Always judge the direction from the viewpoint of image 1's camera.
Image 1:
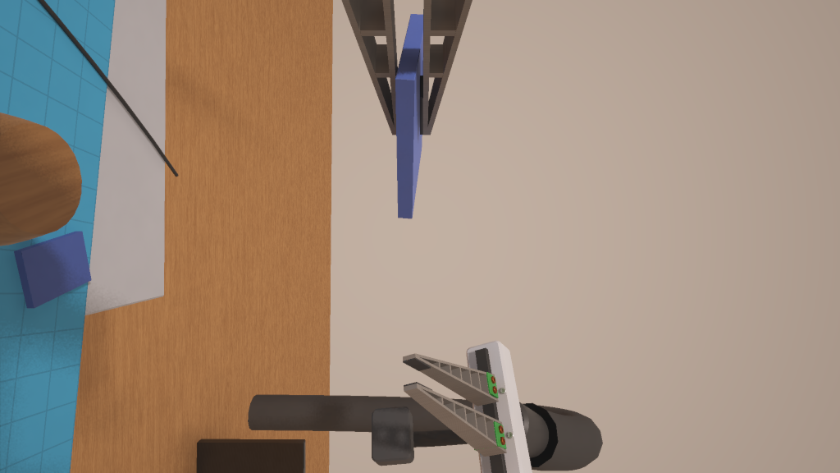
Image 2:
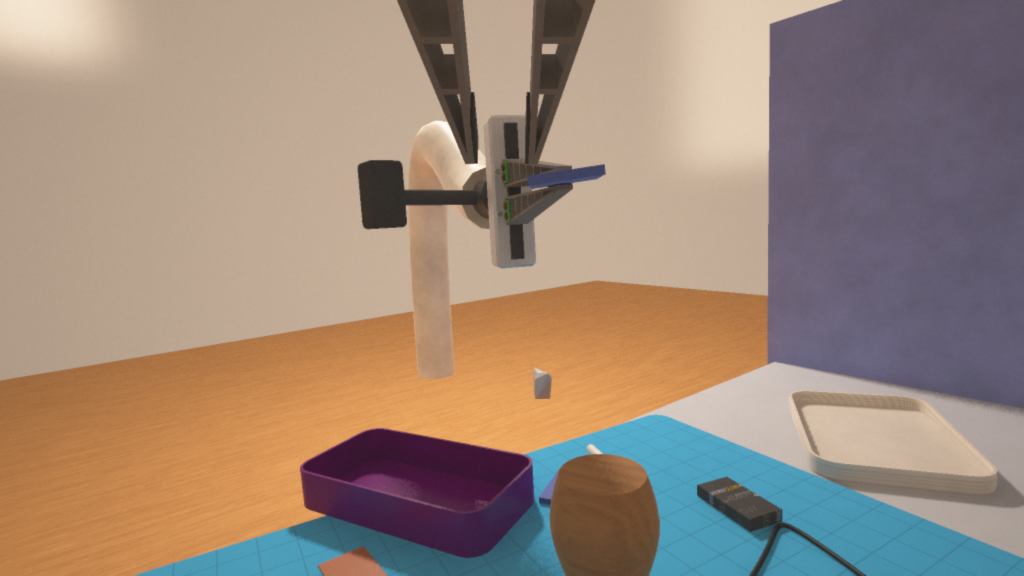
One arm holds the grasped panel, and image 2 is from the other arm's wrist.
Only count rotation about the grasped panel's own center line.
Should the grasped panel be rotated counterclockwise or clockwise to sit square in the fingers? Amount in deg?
counterclockwise, 5 deg
